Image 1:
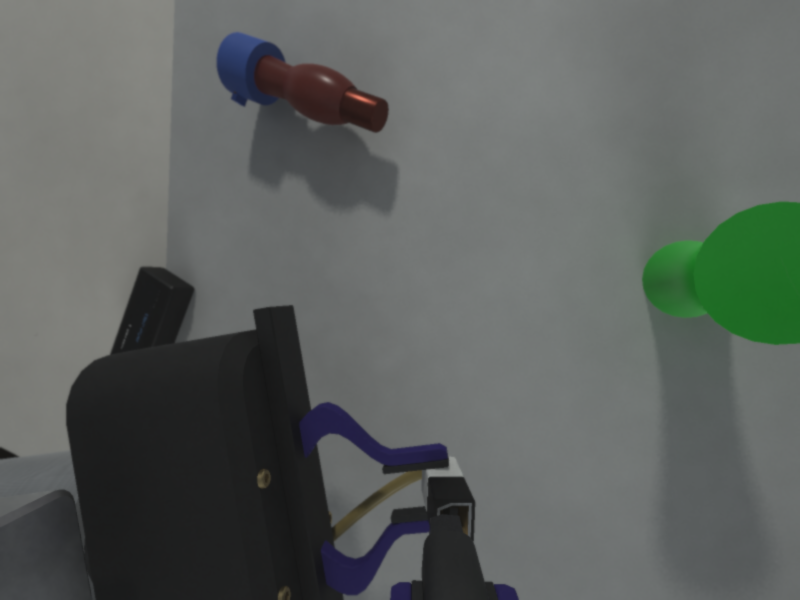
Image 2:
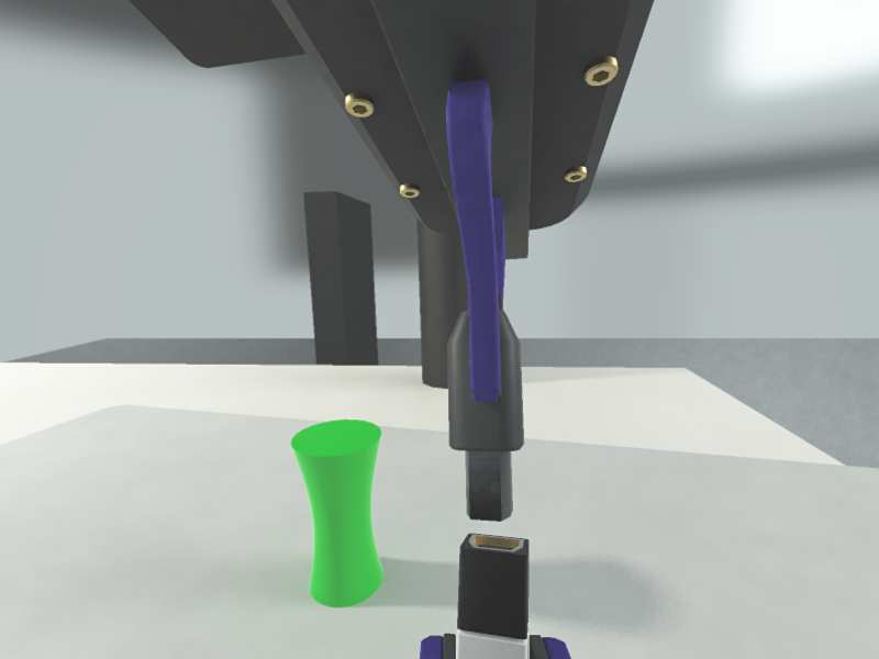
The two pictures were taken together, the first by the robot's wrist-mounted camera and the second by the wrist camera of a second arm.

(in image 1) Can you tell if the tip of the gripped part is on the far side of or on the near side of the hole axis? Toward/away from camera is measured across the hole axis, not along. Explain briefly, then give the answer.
Image 1: tip at (443, 529), hole at (454, 521)
Image 2: tip at (488, 515), hole at (495, 543)
Let g be the gap along the axis, d the offset away from image 1's camera, and s the offset to the right in image 1
s ≈ -3.3 mm
In image 1 it looks 1.0 mm out along the axis: 0.53 g + 0.85 d + 0.02 s = 1.0
In image 2 it looks 4.5 mm out along the axis: 0.97 g + 0.06 d + 0.23 s = 4.5
Solving: g = 5.6 mm, d = -2.2 mm
Answer: near side

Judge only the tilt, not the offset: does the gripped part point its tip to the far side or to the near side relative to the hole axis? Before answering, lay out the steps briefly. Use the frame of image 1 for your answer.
If it were straight, the gripped part would be seen about 33° from end-on
It's seen about 29° from end-on
Its rear end leans 33 - 29 = 4° to the near side, so its tip points to the far side
Answer: far side

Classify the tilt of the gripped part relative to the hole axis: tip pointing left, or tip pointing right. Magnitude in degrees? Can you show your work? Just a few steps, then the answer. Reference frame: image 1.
Tip at (443, 529)
20 mm back along its center line: (451, 584)
If it were straight, that would be at (459, 588)
The difference has a component of 6.4 px left
At about 4.9 px/mm, that's 6.4 / 4.9 = 1.3 mm
Its rear end leans asin(1.3 / 20) = 4° that way, so its tip points right
Answer: right, 4 deg

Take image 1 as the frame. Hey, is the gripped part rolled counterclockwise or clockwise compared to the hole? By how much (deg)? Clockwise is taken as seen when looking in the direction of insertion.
clockwise, 3 deg

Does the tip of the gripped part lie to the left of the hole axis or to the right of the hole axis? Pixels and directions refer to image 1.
left

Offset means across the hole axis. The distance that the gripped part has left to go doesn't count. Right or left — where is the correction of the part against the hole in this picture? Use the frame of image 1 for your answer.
Right

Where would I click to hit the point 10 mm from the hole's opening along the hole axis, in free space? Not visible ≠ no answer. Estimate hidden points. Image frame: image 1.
(461, 544)

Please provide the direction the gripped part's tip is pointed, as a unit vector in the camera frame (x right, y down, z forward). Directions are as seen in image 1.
[0.03, 0.02, 1.00]

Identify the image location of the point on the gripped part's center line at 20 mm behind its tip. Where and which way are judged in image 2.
(485, 403)

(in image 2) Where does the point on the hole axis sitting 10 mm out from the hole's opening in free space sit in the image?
(496, 486)

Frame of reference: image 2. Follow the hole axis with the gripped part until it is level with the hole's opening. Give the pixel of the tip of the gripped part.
(488, 548)

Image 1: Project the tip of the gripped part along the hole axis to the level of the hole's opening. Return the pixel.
(440, 517)
